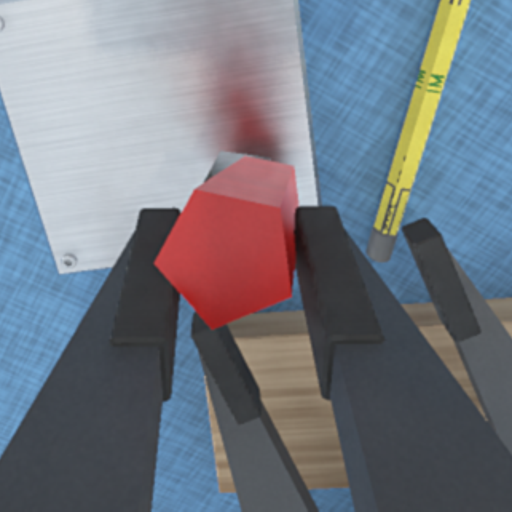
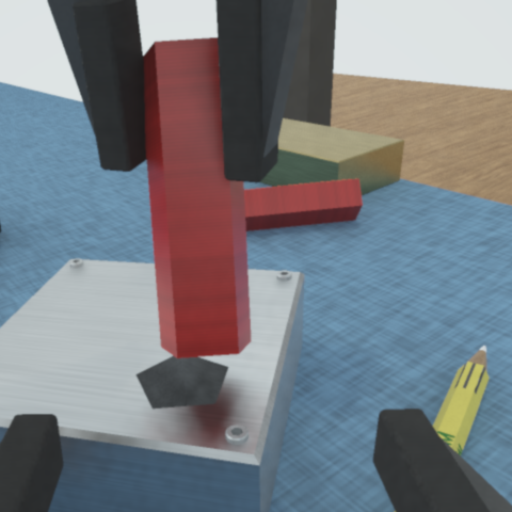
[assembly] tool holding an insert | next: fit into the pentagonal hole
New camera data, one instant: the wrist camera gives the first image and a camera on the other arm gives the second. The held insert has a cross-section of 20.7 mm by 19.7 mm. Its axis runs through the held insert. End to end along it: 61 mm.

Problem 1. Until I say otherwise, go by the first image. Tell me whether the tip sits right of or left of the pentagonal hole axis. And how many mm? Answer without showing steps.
6 mm right

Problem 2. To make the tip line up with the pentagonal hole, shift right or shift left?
Left

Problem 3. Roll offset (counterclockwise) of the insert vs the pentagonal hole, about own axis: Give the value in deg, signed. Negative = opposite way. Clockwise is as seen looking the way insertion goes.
0

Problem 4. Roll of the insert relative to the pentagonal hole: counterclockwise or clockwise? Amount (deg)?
0°

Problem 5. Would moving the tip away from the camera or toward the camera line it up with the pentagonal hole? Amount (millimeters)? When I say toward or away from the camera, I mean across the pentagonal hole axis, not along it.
2 mm away

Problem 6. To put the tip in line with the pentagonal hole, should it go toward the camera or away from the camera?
Away

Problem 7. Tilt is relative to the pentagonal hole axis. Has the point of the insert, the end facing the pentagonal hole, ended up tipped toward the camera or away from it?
Away from it

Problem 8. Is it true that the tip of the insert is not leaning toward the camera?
Yes

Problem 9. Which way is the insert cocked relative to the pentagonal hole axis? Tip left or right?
Right

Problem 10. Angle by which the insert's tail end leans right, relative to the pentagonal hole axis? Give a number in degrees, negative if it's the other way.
-7
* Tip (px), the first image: [263, 194]
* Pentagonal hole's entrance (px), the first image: [240, 185]
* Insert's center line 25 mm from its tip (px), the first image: [252, 212]
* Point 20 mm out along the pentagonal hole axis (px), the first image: [242, 224]
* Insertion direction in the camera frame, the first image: [0.02, -0.35, 0.94]
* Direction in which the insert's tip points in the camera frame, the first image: [0.18, -0.01, 0.98]
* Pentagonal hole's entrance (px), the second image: [182, 379]
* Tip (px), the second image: [206, 347]
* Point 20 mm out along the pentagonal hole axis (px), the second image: [175, 305]
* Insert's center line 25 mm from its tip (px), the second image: [199, 233]
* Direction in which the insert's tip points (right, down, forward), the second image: [0.07, 0.98, 0.16]
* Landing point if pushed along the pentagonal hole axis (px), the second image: [208, 379]
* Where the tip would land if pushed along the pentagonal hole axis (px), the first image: [261, 178]

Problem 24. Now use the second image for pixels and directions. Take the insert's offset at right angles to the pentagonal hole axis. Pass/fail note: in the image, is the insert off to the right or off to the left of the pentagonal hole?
Off to the right
